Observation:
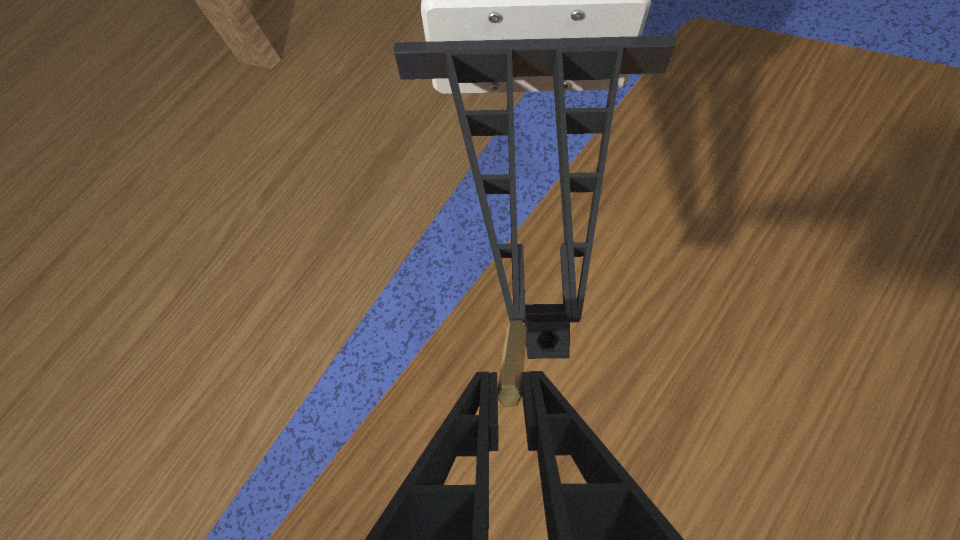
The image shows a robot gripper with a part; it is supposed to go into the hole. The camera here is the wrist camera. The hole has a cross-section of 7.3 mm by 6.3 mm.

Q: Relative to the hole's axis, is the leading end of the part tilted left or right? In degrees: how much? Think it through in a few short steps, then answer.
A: Leading end at x=516, y=328
50 mm back along its center line: x=509, y=392
If it were straight, that would be at x=524, y=391
The difference has a component of 14.3 px left
At about 3.77 px/mm, that's 14.3 / 3.77 = 3.8 mm
Its tail end leans asin(3.8 / 50) = 4° that way, so its leading end points right
Answer: Right, 4°

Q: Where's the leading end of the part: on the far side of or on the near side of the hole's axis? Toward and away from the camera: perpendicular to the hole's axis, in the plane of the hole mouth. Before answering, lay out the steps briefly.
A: Leading end at x=516, y=328, hole at x=548, y=340
Gap along the axis ≈ 2.3 mm
Pushed straight in, it lands at x=516, y=326
Its miss has a component of 20.5 px to the near side
Scale that way ≈ 2.69 px/mm
Offset = 20.5 / 2.69 = 7.6 mm
Answer: Near side

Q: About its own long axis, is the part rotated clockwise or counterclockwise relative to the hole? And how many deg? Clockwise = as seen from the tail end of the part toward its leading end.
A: Counterclockwise, 6°
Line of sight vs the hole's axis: 21°
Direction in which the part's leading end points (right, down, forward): [0.09, -0.26, 0.96]
